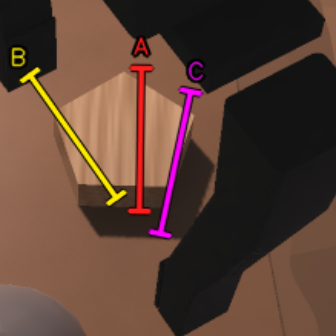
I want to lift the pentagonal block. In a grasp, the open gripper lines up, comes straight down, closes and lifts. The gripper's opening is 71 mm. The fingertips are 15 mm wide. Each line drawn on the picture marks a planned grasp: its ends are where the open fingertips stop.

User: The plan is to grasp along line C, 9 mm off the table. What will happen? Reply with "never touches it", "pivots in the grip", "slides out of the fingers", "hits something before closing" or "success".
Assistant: success
